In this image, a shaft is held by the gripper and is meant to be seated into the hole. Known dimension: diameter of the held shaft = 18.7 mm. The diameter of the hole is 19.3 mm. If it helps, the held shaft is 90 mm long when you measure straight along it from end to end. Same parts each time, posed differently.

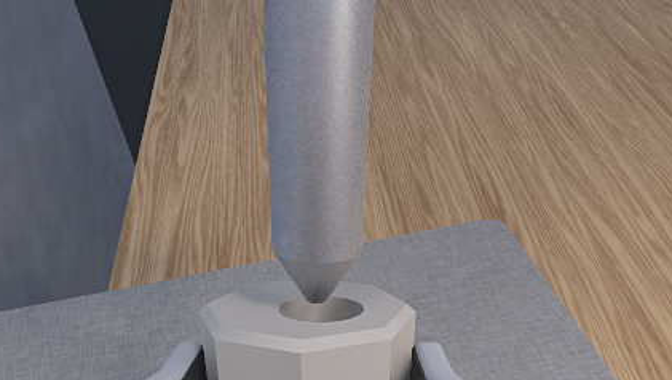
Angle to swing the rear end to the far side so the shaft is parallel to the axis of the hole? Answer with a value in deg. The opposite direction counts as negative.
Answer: 5

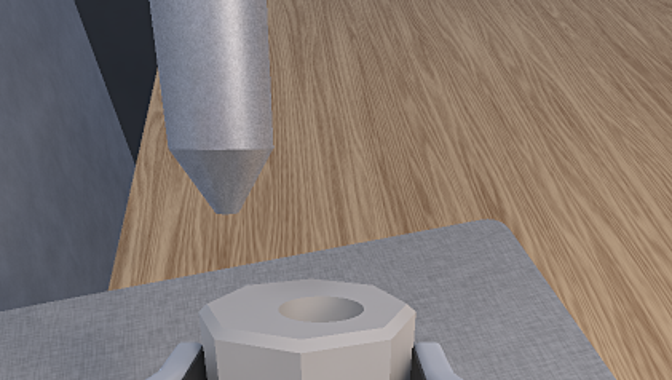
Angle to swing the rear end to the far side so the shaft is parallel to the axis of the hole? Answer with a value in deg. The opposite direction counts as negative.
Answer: 0
